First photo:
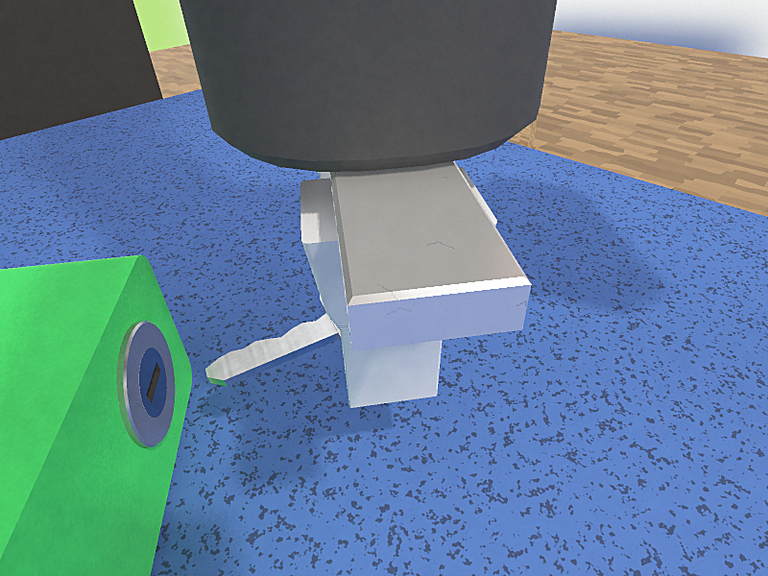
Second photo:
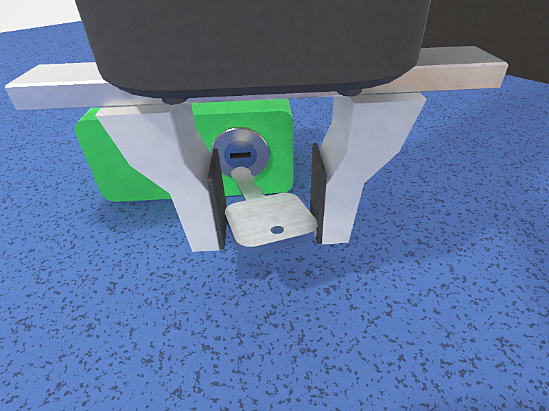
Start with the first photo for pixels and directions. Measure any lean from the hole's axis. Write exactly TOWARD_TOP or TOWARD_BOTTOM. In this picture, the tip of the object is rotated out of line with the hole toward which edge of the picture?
TOWARD_BOTTOM
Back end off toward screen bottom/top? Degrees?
Toward screen top, 16°
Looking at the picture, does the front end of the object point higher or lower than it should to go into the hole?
lower
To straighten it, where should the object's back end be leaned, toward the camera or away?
It should be leaned toward the camera.
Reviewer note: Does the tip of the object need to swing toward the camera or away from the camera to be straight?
The tip needs to swing 6° away from the camera.
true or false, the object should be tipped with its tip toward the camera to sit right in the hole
false
